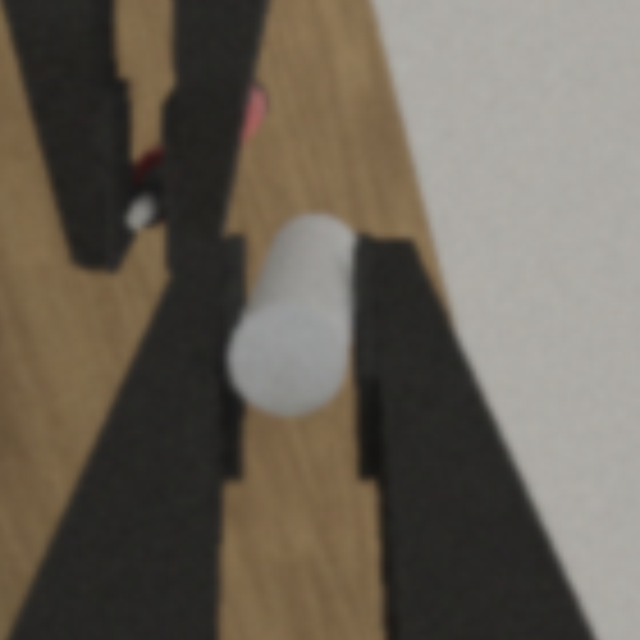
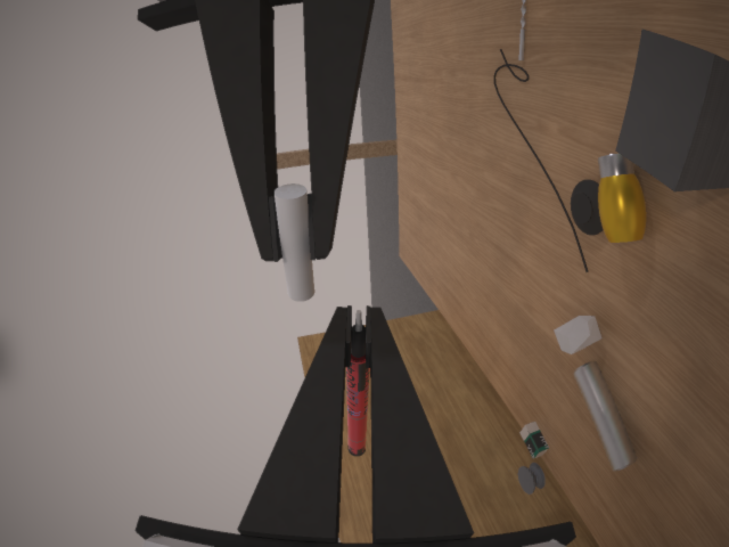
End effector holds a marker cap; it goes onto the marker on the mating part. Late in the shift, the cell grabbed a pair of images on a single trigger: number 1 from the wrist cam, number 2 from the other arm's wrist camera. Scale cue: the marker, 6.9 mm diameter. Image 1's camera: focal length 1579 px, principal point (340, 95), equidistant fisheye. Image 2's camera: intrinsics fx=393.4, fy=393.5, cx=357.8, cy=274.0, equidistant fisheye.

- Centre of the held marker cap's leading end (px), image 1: (314, 257)
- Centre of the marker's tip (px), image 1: (135, 220)
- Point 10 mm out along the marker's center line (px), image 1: (121, 235)
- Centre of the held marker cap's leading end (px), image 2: (301, 292)
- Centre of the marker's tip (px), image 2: (358, 311)
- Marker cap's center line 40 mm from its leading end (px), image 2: (292, 208)
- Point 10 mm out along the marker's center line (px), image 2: (359, 294)
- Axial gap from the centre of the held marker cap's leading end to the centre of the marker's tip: 7.3 mm
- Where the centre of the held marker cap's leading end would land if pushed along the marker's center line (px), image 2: (302, 305)
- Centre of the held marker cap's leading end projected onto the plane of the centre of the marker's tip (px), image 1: (317, 245)

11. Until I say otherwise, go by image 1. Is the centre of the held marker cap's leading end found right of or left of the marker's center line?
Right

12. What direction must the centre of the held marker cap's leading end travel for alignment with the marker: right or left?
Left

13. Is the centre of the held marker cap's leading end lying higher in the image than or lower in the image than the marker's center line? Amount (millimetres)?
Lower, 3.1 mm

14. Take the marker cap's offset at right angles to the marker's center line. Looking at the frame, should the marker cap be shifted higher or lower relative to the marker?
Higher

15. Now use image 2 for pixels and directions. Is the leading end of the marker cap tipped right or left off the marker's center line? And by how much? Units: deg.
0°

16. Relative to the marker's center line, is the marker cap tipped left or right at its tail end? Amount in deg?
0°

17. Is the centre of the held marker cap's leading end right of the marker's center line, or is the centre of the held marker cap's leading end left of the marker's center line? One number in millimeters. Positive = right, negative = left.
-23.3

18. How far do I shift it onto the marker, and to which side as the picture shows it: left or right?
23.3 mm to the right
